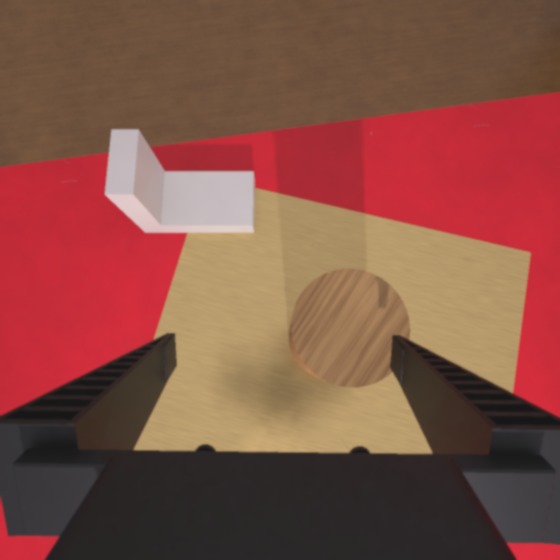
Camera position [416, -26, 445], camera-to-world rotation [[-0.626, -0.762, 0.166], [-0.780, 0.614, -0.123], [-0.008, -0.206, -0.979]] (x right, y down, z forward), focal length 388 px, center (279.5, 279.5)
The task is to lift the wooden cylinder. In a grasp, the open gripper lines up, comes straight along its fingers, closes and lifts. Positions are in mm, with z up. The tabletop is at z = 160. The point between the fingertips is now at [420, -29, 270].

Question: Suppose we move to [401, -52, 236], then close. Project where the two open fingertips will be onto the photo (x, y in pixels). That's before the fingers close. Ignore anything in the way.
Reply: [249, 352] and [430, 354]

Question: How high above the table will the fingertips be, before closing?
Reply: 76 mm

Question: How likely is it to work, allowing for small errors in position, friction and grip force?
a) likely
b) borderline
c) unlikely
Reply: a

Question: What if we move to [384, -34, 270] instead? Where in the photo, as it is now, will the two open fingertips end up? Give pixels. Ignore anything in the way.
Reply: [233, 407] and [455, 409]

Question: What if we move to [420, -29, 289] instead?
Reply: [163, 347] and [403, 350]

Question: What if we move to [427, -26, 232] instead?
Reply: [184, 344] and [359, 346]

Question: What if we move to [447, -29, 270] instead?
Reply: [141, 301] and [350, 303]
